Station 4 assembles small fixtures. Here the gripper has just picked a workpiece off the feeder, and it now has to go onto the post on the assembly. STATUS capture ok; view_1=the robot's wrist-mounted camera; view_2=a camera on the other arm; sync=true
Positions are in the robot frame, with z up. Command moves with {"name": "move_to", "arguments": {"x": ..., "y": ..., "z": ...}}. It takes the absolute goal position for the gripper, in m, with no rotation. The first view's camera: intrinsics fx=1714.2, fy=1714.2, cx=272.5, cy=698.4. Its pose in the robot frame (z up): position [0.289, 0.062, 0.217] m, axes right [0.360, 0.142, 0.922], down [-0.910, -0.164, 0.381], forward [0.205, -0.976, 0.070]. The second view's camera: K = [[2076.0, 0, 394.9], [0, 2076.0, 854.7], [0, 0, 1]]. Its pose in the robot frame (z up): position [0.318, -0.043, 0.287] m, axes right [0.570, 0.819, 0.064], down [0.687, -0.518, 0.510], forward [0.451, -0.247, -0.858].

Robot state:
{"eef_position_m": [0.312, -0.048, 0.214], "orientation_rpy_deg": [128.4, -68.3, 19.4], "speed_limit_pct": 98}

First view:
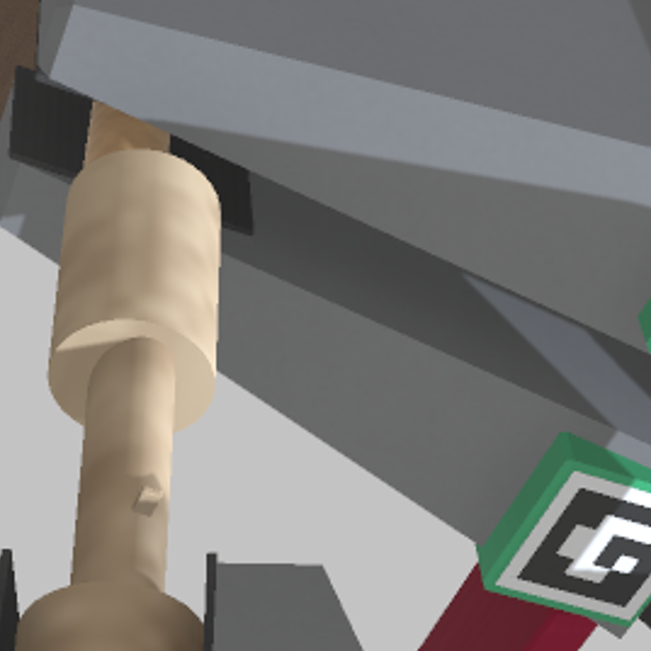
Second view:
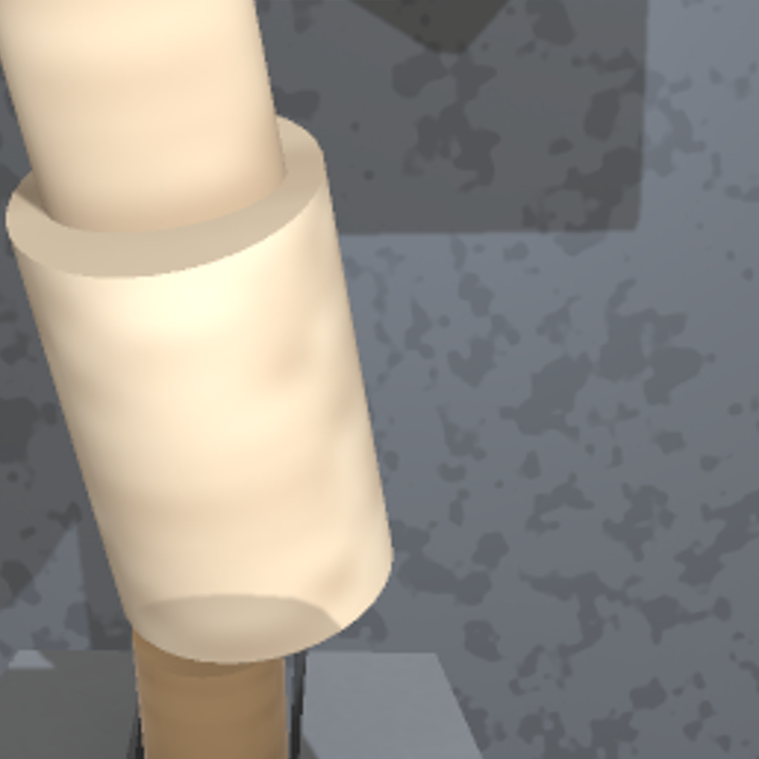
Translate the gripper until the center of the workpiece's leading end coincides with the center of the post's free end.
{"name": "move_to", "arguments": {"x": 0.314, "y": -0.052, "z": 0.212}}
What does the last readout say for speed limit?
98%
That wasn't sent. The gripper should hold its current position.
{"name": "move_to", "arguments": {"x": 0.312, "y": -0.048, "z": 0.214}}
